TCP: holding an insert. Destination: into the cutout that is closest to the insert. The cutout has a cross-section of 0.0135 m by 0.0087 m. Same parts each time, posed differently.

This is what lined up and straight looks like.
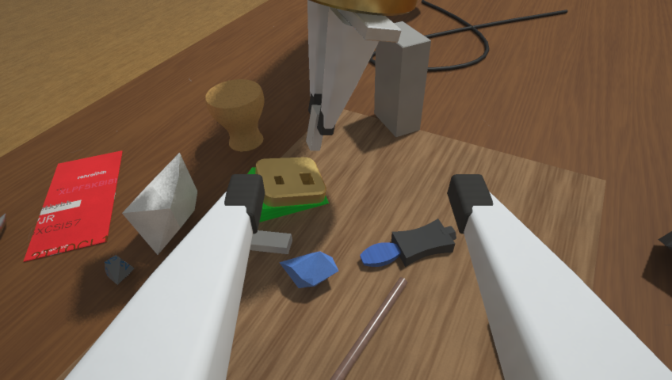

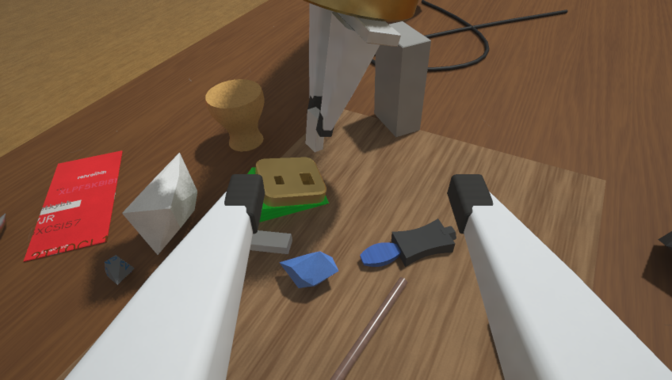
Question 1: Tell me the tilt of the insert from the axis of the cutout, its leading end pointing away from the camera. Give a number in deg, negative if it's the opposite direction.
5
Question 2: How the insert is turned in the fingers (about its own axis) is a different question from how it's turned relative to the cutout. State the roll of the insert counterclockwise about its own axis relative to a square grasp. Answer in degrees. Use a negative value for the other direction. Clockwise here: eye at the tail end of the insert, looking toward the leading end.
19
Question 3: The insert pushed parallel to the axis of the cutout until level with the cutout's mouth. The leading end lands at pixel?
(309, 172)

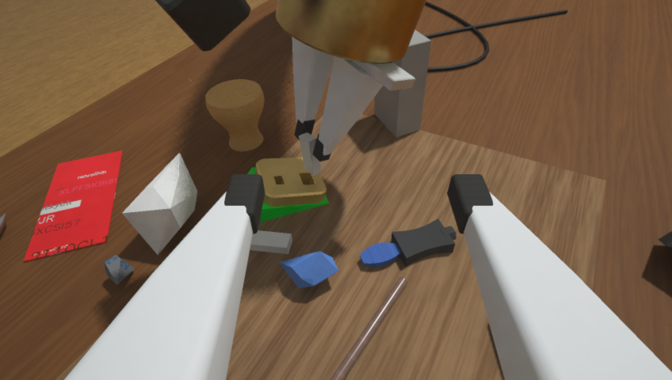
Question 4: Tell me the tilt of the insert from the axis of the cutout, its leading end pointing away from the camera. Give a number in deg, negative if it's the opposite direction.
-1
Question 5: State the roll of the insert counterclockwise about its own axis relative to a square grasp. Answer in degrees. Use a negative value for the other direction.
2
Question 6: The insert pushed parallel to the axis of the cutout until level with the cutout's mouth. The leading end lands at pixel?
(311, 178)
